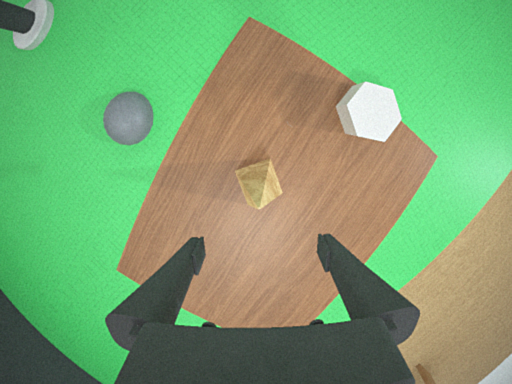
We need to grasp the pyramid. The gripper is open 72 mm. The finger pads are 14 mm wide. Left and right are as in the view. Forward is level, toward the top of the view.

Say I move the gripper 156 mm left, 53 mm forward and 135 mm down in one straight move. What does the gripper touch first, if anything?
Nothing

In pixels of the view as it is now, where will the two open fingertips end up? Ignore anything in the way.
[104, 149] and [155, 144]

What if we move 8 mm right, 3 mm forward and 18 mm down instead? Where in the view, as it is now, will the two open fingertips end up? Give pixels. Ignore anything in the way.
[220, 230] and [323, 227]

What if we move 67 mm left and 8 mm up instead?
[109, 245] and [209, 249]
